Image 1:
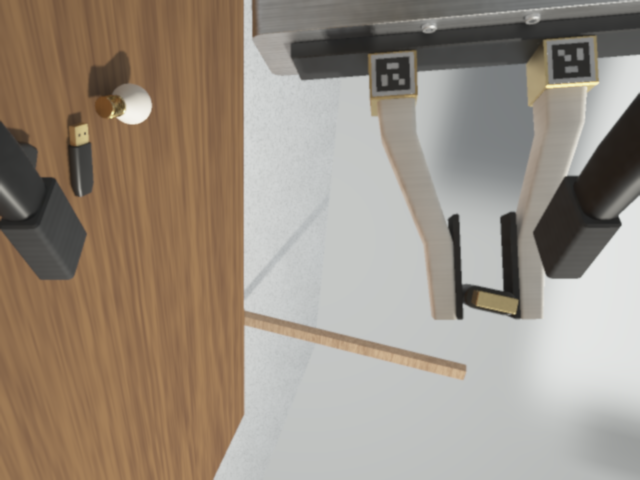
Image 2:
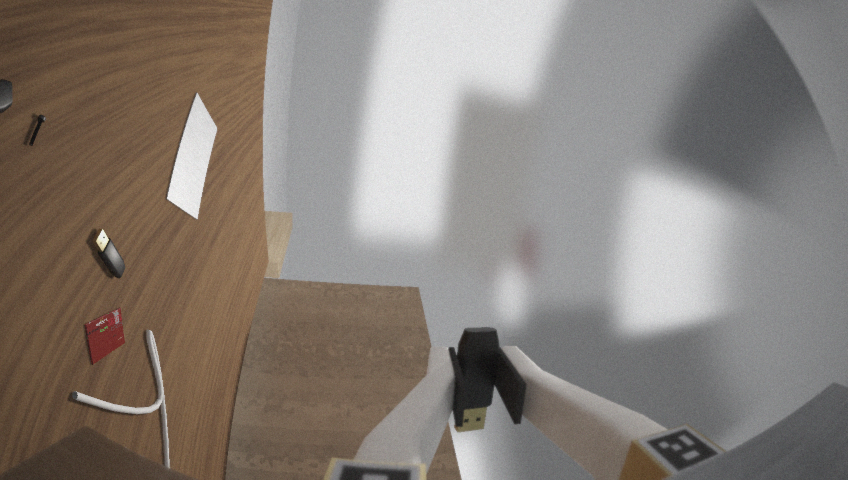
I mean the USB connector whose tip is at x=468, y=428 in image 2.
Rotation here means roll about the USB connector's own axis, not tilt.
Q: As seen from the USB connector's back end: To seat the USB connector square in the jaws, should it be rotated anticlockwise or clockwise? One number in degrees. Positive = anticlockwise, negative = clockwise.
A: -14
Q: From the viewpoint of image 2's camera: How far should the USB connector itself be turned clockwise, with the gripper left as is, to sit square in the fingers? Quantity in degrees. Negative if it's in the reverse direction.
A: 14
